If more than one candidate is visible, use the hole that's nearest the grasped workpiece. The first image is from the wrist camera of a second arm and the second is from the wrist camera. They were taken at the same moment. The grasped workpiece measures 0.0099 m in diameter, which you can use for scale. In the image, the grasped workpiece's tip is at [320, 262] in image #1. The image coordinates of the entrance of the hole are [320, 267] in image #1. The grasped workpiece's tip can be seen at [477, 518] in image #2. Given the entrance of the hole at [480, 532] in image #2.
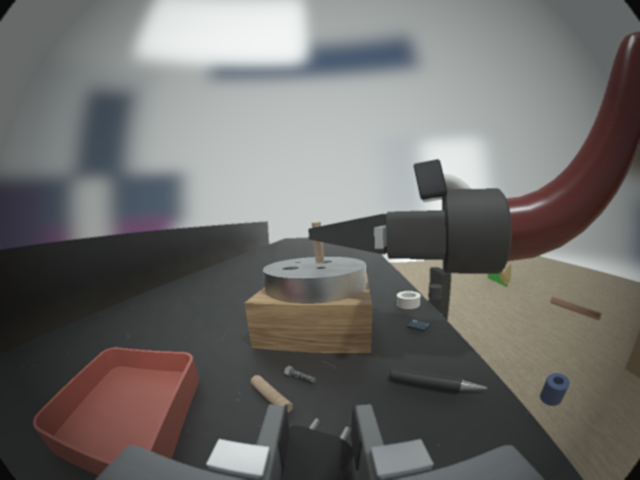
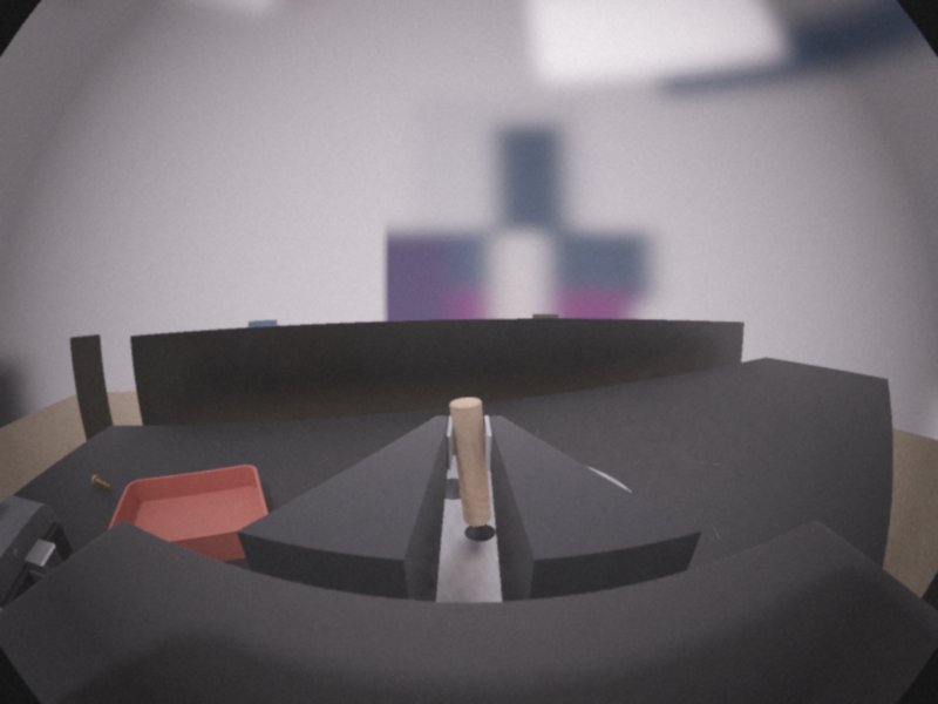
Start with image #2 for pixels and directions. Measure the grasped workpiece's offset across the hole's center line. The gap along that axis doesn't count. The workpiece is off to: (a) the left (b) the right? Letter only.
a
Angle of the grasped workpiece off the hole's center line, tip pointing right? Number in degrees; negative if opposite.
5
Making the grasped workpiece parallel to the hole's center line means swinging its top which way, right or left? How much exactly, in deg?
right, 5°
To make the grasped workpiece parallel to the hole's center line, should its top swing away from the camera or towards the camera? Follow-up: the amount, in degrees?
0°
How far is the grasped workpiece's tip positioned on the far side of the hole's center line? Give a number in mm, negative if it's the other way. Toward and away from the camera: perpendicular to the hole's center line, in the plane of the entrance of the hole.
0.2
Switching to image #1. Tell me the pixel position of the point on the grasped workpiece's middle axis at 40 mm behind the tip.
[316, 225]
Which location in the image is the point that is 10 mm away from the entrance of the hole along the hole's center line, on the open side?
[320, 258]
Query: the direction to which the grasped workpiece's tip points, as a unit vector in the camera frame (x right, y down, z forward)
[0.10, 0.98, 0.17]
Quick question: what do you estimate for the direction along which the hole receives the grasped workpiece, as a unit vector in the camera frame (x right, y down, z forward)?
[0.05, 0.99, 0.09]
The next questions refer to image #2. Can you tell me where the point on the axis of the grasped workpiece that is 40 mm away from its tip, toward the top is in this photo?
[466, 413]
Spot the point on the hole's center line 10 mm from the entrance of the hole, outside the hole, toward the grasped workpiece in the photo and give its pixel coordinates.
[480, 510]
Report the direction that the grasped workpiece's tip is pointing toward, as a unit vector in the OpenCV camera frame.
[0.09, 0.99, 0.13]
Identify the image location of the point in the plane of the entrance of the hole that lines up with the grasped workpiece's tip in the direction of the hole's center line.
[477, 531]
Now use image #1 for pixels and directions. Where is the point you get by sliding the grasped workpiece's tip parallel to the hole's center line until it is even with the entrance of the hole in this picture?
[320, 267]
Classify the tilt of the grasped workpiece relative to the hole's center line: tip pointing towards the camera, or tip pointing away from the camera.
away
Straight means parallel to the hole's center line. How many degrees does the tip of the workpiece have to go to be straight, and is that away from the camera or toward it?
5°, toward the camera
